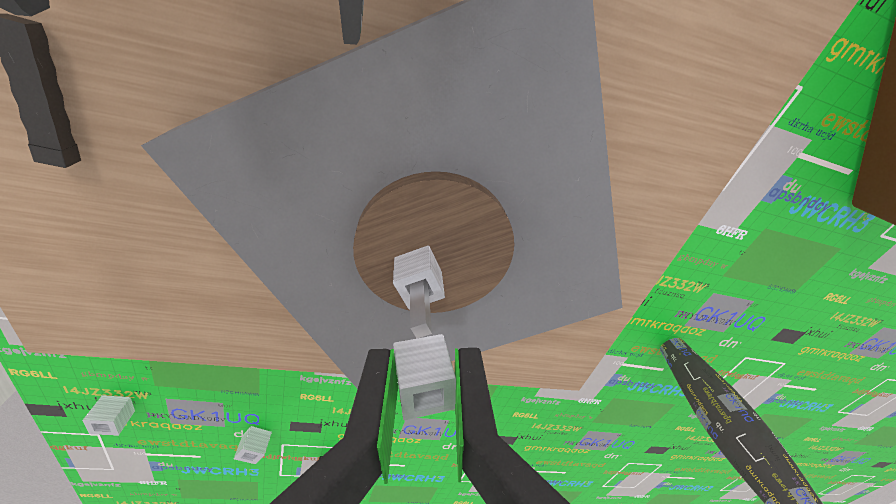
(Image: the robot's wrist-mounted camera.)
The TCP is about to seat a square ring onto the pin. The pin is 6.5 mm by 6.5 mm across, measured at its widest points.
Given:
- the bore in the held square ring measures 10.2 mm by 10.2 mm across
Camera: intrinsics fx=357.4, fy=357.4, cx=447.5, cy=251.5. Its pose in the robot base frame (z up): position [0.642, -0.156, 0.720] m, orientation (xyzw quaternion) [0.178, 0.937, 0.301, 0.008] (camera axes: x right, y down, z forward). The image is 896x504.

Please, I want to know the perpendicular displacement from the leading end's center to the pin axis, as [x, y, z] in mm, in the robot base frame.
[-1.3, -0.5, 0.0]

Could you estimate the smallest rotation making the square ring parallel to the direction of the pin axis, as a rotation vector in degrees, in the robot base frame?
[4, 7, 0]

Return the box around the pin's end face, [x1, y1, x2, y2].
[410, 323, 432, 338]

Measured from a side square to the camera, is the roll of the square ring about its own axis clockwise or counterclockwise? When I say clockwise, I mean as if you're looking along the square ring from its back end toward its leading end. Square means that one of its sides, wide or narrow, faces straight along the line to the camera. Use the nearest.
clockwise

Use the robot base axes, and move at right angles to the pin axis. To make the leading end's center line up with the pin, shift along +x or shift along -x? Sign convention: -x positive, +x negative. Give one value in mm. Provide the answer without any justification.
1.3

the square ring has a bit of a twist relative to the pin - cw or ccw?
cw

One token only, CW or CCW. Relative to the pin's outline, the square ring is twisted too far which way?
CW

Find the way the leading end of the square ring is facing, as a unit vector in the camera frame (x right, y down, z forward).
[-0.23, -0.57, 0.79]

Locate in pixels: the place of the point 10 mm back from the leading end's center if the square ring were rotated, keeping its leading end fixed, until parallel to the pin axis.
(420, 377)

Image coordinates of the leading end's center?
(419, 354)

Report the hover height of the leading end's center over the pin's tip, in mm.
10.5

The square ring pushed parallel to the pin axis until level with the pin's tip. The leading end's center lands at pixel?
(418, 332)

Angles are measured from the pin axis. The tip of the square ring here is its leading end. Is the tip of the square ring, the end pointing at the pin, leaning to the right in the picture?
No

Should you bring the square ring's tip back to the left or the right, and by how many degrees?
The right, 8°

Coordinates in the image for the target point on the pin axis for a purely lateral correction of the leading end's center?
(422, 352)
